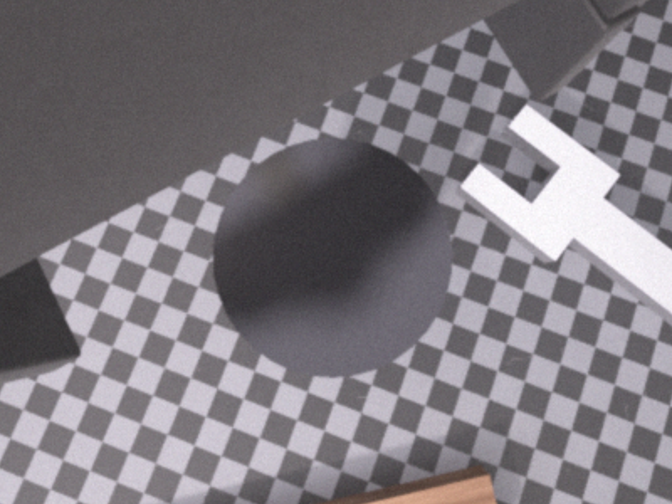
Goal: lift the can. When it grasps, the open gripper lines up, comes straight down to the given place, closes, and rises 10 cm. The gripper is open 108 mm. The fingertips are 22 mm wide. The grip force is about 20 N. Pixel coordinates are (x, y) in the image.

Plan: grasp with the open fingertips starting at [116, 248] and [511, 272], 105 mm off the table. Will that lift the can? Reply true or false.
true
